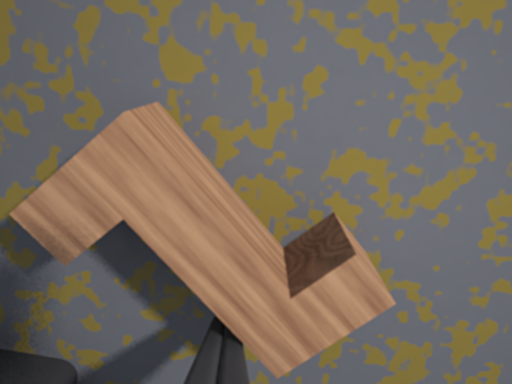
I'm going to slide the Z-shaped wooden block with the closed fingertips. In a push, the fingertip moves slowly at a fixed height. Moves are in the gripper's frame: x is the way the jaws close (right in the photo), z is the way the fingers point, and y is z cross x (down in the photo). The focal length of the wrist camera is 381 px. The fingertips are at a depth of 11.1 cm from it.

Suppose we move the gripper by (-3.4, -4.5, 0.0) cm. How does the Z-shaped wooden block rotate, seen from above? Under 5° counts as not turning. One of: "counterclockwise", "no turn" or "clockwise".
clockwise

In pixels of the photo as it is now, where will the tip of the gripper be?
(87, 169)
